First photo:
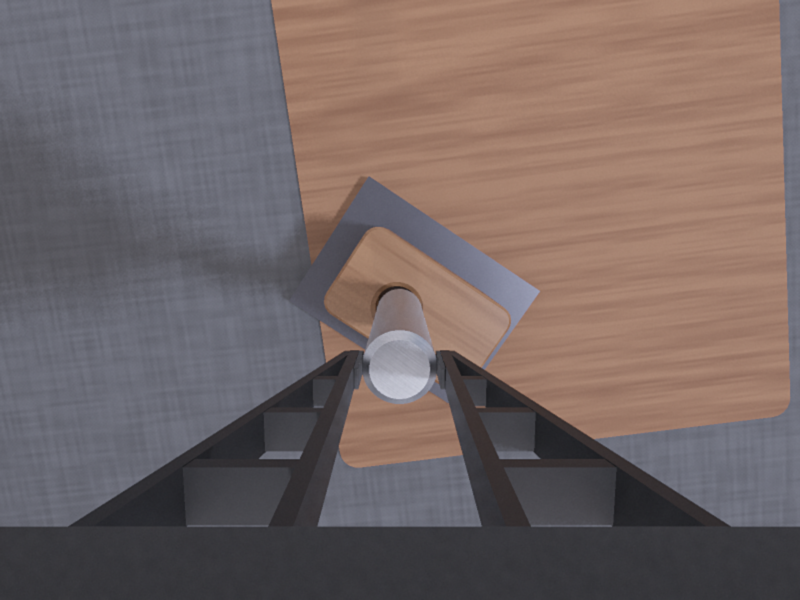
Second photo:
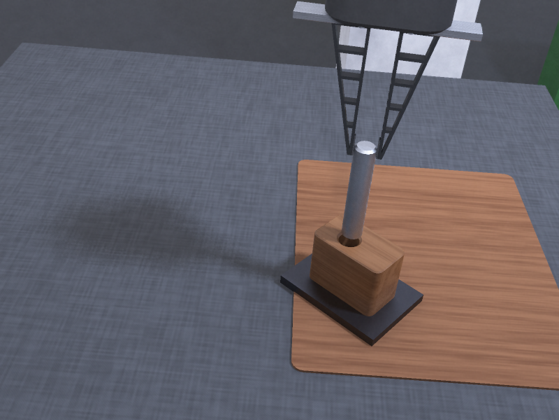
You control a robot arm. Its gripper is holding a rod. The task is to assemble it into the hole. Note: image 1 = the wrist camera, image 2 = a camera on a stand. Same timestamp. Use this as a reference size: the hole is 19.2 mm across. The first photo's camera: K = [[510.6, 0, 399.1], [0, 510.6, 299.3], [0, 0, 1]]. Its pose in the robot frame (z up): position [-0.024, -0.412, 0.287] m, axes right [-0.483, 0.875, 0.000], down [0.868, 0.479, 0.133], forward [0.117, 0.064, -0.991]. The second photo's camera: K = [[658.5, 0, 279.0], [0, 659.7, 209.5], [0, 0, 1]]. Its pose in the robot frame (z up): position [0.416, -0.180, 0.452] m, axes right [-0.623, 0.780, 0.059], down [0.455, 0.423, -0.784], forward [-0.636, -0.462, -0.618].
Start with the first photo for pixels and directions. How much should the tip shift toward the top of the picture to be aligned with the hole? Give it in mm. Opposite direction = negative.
0
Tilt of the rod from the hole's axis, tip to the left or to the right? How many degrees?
0 degrees
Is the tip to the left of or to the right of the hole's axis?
right
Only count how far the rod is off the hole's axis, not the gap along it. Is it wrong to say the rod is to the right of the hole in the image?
No
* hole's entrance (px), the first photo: (396, 308)
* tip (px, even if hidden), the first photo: (399, 310)
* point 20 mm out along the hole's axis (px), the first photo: (396, 315)
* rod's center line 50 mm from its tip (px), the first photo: (399, 333)
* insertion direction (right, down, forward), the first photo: [0.00, -0.13, 0.99]
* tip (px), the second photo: (351, 234)
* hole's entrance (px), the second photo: (349, 238)
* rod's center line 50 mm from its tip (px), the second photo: (358, 189)
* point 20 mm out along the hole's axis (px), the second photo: (352, 221)
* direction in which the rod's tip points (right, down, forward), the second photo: [-0.06, 0.78, 0.62]
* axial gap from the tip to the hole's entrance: 6 mm
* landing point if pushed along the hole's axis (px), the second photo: (350, 239)
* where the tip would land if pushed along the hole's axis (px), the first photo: (399, 308)
